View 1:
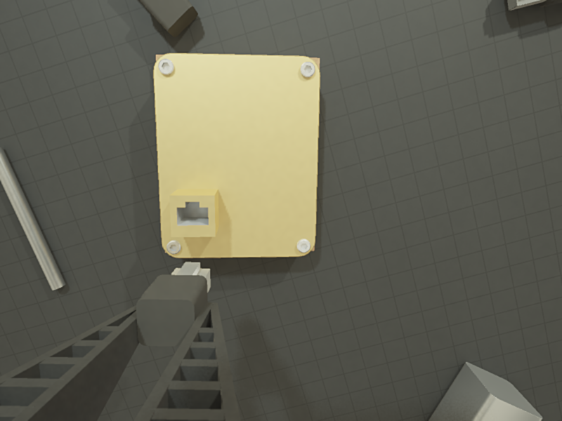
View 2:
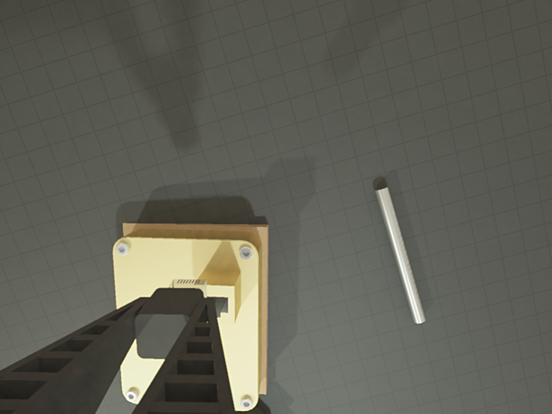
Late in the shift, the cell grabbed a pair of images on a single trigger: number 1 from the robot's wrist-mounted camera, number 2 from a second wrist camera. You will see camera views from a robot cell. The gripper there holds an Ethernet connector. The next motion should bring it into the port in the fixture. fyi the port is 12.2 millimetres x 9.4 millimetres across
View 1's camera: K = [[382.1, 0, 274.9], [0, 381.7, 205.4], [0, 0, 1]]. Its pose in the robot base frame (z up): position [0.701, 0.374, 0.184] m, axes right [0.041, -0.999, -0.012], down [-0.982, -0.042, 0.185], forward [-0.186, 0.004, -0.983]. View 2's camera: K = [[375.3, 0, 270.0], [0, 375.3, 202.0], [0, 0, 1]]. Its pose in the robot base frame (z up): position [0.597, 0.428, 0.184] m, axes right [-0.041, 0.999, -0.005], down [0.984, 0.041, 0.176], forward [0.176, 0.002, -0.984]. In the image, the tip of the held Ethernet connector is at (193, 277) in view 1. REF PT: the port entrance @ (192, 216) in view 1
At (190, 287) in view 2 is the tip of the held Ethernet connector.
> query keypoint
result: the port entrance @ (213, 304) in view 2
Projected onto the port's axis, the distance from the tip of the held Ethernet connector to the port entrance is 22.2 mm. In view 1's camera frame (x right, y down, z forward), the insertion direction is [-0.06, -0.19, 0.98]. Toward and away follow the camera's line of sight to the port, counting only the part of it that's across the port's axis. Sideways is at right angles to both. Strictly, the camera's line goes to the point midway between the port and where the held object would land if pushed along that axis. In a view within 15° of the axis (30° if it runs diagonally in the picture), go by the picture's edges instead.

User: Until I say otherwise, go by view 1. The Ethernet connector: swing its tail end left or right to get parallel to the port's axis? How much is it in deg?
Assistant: Right, 4 degrees
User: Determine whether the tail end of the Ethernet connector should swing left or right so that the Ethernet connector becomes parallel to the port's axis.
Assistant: Right
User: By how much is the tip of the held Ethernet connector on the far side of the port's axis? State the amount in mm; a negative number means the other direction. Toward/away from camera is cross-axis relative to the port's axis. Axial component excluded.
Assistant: 13.3
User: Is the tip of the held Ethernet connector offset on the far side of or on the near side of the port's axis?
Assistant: Far side
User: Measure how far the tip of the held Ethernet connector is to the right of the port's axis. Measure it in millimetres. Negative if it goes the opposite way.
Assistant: 10.3
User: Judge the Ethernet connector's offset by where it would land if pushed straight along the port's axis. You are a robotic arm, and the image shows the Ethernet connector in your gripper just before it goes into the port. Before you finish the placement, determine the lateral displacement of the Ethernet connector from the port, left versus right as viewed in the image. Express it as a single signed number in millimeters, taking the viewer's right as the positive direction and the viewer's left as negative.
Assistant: +10.3 mm
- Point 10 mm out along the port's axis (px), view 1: (188, 222)
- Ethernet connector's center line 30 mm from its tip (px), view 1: (168, 318)
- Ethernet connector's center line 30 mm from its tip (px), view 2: (166, 332)
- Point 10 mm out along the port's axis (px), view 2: (208, 315)
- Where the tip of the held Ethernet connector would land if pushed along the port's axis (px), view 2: (206, 266)
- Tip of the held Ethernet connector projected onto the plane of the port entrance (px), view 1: (201, 256)
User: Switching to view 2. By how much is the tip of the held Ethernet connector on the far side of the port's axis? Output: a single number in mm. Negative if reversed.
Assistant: -12.8
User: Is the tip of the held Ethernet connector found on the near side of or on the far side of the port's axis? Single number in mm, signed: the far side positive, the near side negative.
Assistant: -12.8
